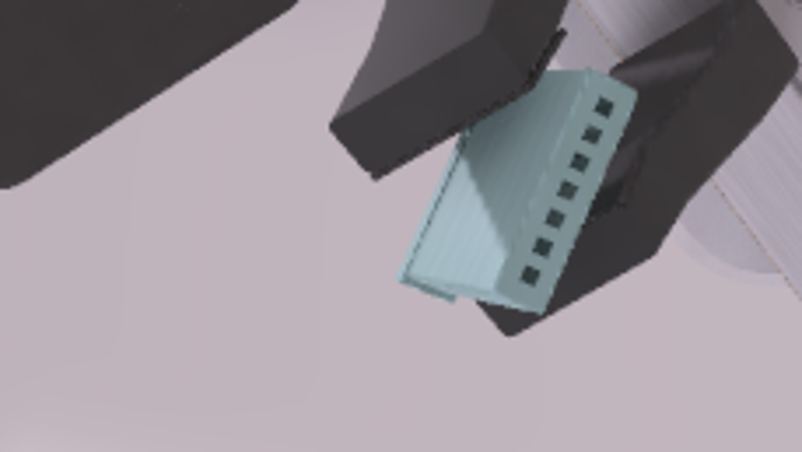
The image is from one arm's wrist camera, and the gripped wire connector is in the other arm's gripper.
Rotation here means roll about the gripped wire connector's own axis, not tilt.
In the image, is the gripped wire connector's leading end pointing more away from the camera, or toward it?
Toward
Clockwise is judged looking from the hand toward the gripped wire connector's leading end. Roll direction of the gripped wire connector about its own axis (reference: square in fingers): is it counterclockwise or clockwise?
Clockwise
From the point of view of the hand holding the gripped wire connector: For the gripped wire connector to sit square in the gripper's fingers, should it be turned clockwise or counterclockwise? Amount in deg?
Counterclockwise, 28°
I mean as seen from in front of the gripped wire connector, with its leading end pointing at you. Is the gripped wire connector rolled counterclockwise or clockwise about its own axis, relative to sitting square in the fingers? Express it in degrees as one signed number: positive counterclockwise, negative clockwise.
28
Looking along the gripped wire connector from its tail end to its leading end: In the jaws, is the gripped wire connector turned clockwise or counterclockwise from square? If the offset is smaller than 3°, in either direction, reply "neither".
Clockwise
